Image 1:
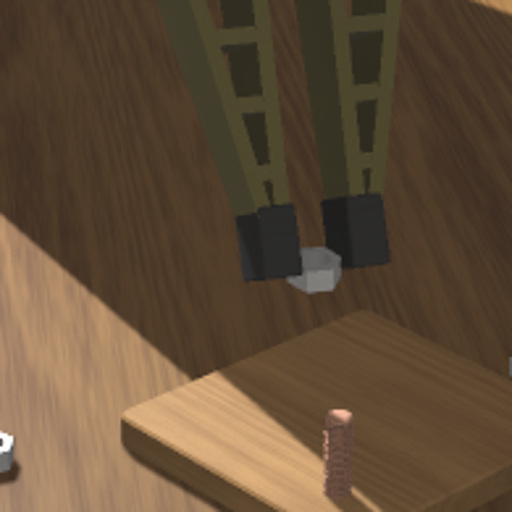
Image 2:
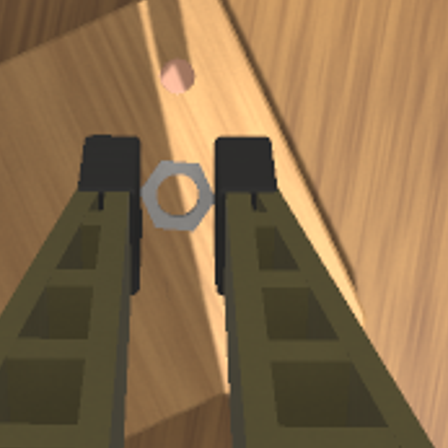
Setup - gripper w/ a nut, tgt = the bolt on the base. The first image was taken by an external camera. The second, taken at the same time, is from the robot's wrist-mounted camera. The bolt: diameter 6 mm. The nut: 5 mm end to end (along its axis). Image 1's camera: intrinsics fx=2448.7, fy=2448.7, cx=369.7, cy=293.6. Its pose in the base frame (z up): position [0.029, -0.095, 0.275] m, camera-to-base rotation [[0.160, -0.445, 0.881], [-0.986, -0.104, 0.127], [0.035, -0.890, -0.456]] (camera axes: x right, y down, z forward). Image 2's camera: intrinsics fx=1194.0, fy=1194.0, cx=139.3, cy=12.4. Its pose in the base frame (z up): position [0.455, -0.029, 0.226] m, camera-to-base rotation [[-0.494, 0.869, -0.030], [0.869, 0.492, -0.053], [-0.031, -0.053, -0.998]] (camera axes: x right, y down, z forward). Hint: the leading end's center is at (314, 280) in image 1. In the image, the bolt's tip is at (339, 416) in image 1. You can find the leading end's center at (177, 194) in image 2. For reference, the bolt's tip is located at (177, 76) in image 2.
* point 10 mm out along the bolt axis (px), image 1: (341, 373)
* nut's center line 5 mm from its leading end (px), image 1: (314, 259)
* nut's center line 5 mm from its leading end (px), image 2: (177, 195)
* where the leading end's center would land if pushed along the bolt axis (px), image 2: (177, 181)
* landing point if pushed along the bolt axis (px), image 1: (311, 376)

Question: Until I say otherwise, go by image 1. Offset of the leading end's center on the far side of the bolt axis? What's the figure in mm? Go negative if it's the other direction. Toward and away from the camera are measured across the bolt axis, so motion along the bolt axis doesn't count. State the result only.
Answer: 16

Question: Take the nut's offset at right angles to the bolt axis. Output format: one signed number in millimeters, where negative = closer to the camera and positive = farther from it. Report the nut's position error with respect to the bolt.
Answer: 16

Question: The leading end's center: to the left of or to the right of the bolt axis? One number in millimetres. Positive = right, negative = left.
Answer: -6

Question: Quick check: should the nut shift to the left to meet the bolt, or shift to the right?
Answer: It should shift to the right.
